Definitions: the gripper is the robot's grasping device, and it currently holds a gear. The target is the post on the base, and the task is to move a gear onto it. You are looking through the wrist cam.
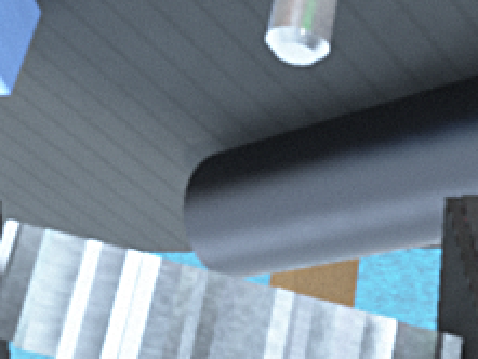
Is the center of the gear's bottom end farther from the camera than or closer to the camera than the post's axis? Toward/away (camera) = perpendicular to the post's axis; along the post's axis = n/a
farther
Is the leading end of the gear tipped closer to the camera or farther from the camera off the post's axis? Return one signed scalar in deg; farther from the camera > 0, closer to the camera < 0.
-16
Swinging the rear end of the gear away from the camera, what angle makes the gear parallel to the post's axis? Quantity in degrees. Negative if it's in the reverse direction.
-16
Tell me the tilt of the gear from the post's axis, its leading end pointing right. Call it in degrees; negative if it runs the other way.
1
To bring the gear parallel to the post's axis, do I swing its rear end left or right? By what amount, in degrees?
1° right
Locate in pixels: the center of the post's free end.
[295, 53]
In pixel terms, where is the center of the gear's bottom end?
[233, 279]
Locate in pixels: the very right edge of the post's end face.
[315, 58]
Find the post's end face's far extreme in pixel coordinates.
[293, 63]
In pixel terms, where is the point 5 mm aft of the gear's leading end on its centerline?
[219, 346]
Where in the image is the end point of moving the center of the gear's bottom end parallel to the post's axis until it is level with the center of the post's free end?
[275, 68]
